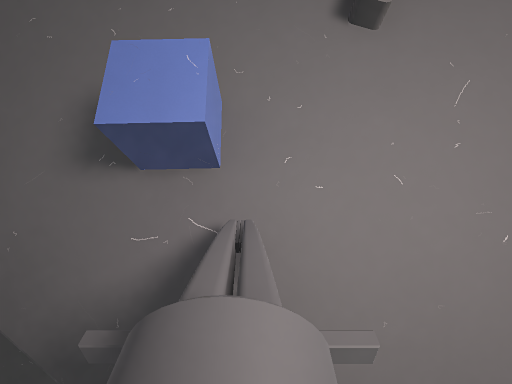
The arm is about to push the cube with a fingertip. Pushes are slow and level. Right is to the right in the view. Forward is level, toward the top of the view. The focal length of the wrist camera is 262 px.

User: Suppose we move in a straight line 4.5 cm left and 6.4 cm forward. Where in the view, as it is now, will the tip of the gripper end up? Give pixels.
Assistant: (174, 130)

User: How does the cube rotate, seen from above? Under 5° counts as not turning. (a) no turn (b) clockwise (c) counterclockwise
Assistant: a

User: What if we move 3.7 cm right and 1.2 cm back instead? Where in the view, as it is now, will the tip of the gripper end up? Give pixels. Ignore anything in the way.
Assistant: (306, 245)
